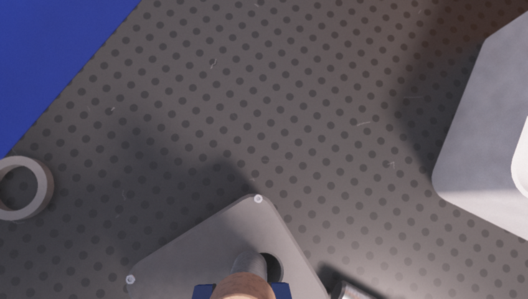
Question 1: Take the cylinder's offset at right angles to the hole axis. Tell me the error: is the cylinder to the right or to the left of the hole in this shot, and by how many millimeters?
To the left, 7 millimeters
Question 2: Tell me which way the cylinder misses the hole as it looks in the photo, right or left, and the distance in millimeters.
Left, 7 millimeters
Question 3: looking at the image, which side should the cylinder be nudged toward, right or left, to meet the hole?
right
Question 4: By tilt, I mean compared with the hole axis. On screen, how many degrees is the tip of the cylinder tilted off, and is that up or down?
3°, up
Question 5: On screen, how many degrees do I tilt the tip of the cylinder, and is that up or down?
3°, down
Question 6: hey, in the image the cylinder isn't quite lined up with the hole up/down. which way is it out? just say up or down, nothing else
up
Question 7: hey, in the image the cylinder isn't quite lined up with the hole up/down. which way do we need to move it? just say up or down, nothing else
down
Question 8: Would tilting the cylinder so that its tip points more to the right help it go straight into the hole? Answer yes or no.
no
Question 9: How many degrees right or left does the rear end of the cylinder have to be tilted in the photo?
4° right.
